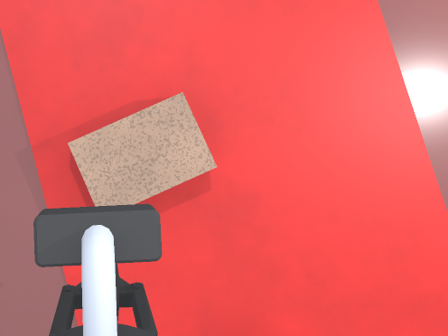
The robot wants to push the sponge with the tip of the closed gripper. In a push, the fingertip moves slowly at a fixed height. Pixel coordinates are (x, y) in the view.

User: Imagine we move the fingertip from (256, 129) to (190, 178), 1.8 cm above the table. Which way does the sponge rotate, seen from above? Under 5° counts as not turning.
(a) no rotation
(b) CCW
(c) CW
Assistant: c
